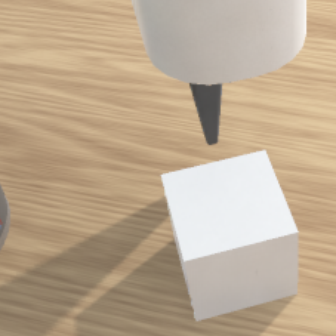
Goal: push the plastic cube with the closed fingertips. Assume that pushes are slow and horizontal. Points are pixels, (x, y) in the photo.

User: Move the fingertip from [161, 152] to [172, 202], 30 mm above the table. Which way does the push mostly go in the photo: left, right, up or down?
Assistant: down

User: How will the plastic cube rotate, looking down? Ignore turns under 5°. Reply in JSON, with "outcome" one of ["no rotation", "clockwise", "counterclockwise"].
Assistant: {"outcome": "counterclockwise"}
